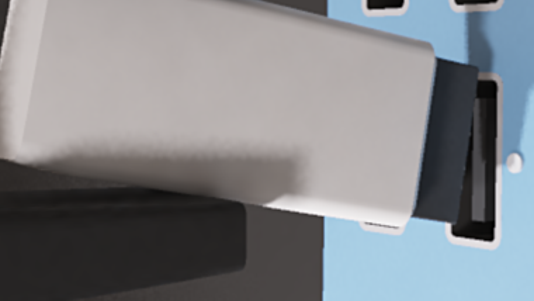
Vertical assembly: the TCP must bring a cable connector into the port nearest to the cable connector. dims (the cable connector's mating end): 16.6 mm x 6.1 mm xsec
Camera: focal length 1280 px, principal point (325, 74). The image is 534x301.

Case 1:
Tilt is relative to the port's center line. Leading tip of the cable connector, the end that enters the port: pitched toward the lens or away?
Toward the lens
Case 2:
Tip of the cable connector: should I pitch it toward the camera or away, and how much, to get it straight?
Away, 7.8°
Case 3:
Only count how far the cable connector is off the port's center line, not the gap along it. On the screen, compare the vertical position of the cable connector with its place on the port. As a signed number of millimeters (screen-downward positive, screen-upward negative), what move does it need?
+1.7 mm
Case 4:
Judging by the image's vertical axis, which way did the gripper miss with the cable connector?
Up
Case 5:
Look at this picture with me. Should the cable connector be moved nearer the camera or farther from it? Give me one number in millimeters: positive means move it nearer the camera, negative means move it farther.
-1.1 mm
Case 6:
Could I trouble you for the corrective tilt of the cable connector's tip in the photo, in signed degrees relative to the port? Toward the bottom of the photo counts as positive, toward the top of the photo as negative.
-10.2°
